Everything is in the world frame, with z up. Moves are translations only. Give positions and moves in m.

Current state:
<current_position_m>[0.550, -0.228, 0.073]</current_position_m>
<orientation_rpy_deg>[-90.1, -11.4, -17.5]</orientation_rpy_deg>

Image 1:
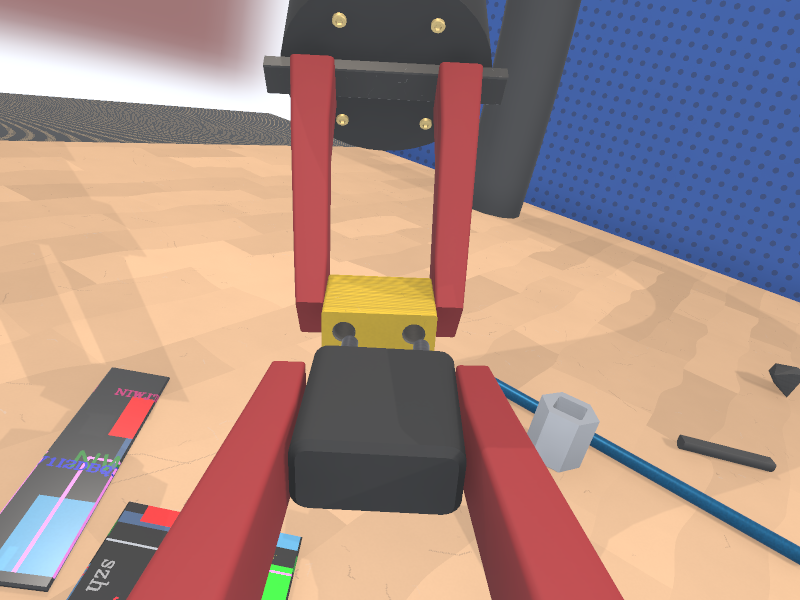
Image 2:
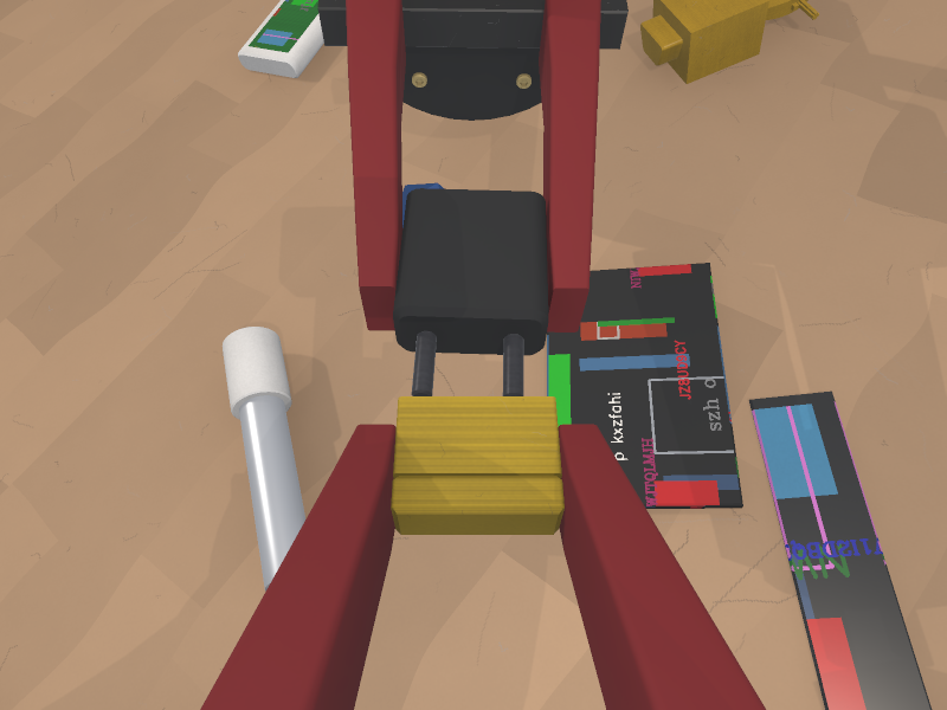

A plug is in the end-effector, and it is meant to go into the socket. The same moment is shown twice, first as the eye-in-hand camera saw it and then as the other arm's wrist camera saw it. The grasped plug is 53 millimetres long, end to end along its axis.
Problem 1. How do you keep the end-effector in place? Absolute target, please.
[0.550, -0.228, 0.073]
